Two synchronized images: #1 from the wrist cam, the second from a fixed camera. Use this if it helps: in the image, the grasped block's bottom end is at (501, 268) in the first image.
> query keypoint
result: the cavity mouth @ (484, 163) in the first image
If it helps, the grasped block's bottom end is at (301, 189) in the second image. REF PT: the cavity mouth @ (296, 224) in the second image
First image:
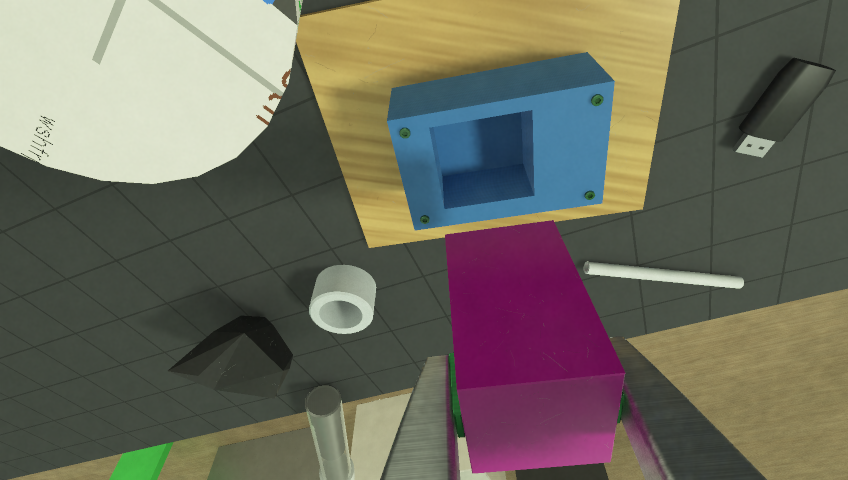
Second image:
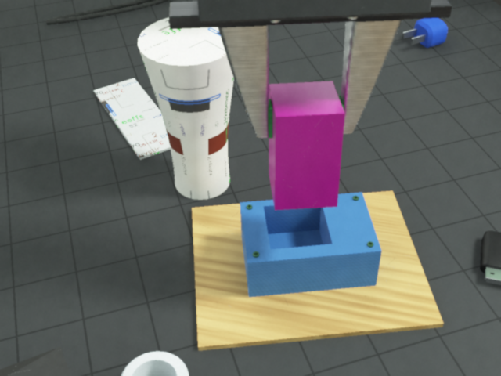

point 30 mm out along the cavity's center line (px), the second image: (298, 188)
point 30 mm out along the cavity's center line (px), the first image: (494, 210)
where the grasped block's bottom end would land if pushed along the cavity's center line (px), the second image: (299, 242)
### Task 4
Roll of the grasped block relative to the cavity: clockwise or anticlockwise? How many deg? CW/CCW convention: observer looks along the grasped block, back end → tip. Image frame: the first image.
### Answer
clockwise, 1 degree
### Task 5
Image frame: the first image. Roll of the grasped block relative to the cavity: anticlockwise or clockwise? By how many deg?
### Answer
clockwise, 1 degree
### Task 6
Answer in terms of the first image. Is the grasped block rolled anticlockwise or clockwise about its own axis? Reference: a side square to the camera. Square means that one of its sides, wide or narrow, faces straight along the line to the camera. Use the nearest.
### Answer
clockwise
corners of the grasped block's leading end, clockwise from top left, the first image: (444, 233), (553, 219), (552, 299), (456, 310)
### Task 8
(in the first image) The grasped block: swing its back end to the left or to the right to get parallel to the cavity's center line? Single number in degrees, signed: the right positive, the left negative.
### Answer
-1
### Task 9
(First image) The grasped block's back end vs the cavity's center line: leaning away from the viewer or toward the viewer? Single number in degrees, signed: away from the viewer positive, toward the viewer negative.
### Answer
-5
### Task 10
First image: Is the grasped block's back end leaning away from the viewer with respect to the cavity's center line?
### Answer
no
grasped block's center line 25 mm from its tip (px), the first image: (514, 323)
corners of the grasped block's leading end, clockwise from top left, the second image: (268, 174), (326, 170), (337, 207), (274, 210)
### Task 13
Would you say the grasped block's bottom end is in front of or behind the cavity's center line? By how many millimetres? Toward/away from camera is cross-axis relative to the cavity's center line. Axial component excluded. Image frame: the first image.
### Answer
behind, 15.1 mm
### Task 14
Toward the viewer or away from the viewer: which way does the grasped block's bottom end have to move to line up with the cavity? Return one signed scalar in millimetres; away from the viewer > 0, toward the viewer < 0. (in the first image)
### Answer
-15.1
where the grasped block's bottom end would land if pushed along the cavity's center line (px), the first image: (486, 196)
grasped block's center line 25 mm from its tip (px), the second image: (303, 152)
